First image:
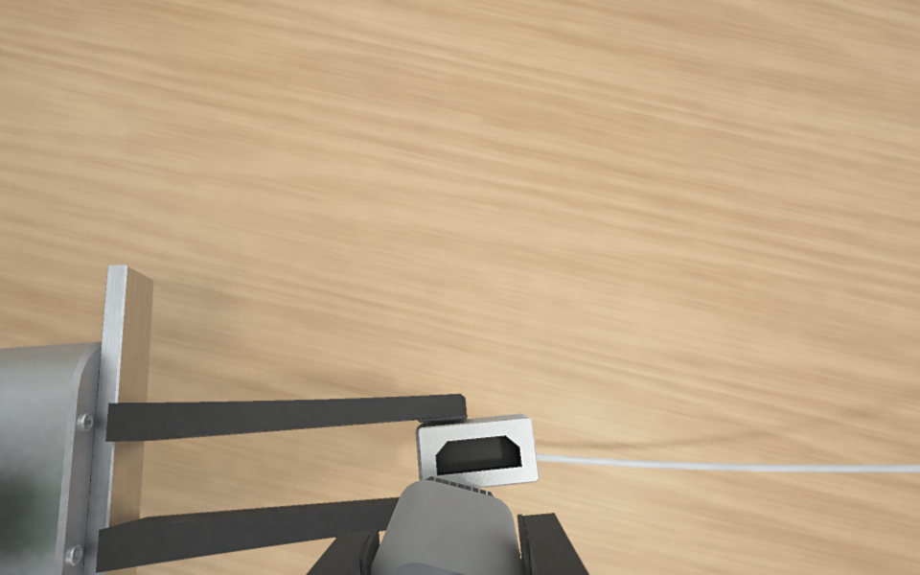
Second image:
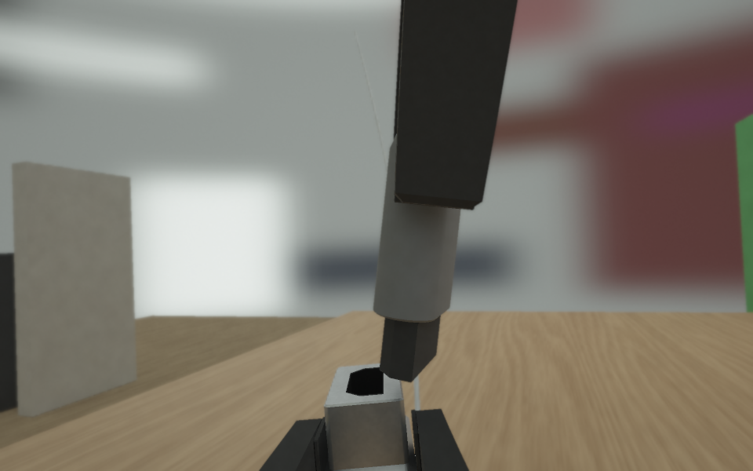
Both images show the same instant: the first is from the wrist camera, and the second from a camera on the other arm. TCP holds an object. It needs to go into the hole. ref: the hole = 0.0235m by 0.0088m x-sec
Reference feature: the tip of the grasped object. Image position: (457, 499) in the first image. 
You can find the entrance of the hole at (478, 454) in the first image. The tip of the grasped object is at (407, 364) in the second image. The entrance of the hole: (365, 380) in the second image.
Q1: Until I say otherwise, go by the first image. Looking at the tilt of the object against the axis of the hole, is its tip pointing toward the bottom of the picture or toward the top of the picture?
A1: Up

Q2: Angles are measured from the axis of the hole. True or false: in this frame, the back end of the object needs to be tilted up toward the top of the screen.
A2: True

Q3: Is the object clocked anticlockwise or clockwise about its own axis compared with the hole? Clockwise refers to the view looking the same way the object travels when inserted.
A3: Clockwise

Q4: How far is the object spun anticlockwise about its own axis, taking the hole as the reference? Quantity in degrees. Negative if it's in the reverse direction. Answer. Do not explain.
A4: -20

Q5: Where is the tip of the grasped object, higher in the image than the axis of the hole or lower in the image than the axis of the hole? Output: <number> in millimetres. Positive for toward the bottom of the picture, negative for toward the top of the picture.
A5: 11.2

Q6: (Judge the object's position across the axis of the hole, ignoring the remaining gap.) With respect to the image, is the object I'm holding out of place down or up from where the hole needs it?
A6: down

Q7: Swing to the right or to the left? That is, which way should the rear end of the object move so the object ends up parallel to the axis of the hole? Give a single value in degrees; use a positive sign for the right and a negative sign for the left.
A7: 2

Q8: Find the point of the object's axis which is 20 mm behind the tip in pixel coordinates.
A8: (454, 527)

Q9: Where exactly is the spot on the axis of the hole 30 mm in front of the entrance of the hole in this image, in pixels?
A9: (484, 459)

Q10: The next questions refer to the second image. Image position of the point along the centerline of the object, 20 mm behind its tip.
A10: (416, 279)

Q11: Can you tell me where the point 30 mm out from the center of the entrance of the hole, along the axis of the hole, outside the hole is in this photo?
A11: (354, 260)

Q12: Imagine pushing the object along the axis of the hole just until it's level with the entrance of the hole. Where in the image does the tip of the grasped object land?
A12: (409, 385)

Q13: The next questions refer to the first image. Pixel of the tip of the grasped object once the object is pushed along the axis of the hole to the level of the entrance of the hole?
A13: (456, 497)

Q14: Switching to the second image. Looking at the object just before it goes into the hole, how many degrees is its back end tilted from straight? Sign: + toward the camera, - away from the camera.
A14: +4°
